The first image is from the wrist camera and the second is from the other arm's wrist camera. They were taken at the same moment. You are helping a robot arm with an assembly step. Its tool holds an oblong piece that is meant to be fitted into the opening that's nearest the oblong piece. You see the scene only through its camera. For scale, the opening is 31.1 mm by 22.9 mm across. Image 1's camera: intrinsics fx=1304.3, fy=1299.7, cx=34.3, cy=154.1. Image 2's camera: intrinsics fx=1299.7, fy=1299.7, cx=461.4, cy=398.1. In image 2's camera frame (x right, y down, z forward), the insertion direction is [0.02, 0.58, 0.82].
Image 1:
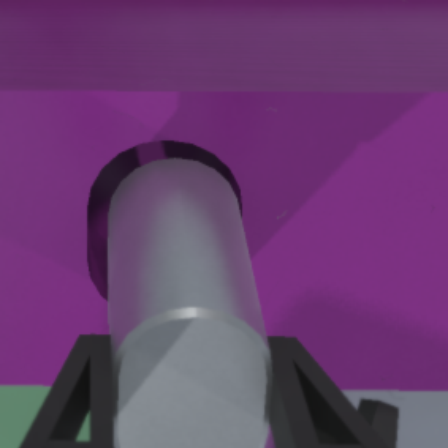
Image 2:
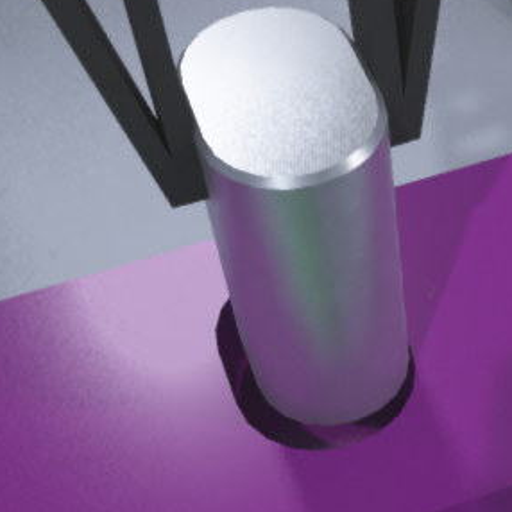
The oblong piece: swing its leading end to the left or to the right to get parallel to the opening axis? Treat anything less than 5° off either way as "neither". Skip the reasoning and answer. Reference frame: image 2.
neither
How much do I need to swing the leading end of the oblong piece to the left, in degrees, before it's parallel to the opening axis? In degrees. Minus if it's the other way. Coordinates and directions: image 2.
0
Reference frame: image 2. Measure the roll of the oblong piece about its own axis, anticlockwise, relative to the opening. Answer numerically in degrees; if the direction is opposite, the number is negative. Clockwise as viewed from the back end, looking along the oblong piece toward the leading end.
0
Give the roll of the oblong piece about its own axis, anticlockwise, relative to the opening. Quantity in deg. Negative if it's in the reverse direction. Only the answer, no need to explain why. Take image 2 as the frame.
0
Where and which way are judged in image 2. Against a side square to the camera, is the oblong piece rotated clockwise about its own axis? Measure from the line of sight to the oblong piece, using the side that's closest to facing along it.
no
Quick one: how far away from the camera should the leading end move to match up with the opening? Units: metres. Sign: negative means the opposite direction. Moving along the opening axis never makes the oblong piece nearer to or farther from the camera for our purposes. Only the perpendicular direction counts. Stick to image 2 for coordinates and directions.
-0.0002
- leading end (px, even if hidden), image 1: (172, 238)
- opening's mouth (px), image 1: (163, 234)
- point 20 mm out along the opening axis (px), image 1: (170, 305)
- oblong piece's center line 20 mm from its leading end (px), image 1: (180, 310)
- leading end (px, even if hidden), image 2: (322, 341)
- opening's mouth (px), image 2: (314, 349)
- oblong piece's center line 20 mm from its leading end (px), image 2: (303, 233)
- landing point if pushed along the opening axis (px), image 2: (323, 347)
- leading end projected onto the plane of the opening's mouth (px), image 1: (171, 234)
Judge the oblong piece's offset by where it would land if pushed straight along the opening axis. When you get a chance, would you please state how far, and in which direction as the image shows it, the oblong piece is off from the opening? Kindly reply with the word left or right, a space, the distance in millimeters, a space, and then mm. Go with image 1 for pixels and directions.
right 1.2 mm
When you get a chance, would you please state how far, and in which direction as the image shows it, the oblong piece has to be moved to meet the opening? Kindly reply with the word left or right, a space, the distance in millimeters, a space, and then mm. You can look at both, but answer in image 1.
left 1.2 mm
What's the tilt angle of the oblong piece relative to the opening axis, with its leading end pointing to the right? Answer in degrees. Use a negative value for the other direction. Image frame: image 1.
0
